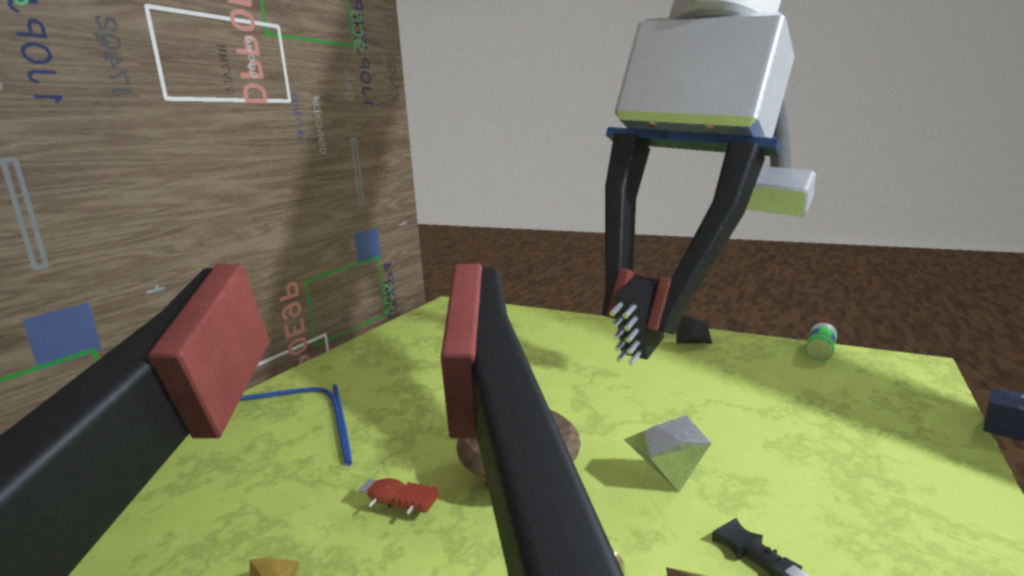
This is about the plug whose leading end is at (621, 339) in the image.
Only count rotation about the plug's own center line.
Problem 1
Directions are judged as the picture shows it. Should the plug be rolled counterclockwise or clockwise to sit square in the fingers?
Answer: clockwise
